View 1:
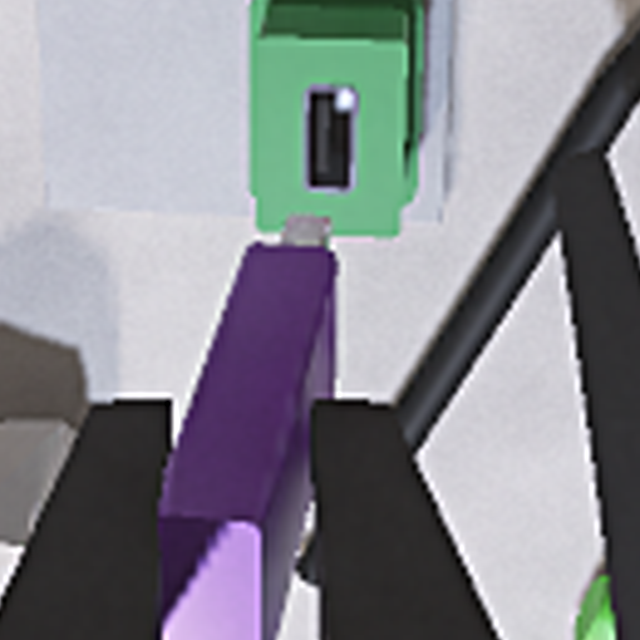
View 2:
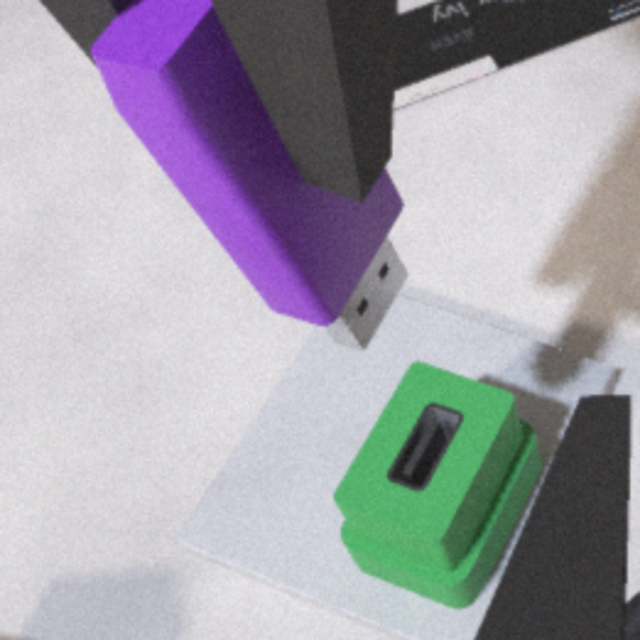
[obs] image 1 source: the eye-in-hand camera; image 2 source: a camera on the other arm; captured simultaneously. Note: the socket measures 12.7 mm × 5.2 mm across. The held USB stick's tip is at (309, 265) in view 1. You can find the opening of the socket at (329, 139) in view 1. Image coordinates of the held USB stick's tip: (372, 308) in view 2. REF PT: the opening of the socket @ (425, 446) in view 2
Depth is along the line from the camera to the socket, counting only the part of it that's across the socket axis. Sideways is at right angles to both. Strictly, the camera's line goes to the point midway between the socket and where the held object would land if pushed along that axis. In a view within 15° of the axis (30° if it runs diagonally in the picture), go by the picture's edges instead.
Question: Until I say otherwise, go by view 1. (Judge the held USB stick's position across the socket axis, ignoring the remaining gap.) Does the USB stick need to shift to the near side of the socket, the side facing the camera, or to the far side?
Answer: far

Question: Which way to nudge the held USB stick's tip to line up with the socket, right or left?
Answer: Right

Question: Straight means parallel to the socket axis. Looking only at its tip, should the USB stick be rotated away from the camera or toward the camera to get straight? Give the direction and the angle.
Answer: Away from the camera, 4.5°

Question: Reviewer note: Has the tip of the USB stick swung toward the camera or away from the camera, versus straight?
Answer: The tip has swung 4.5° toward the camera.
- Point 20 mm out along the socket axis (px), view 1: (322, 205)
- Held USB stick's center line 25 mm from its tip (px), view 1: (269, 400)
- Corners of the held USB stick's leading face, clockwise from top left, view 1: (287, 212), (331, 215), (329, 317), (287, 313)
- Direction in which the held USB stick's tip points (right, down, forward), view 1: [0.18, -0.44, 0.88]
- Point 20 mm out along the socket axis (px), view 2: (400, 380)
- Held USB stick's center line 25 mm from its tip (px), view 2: (297, 189)
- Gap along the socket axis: 36.8 mm
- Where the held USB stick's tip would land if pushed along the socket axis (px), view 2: (424, 440)
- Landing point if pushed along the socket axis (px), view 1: (325, 134)
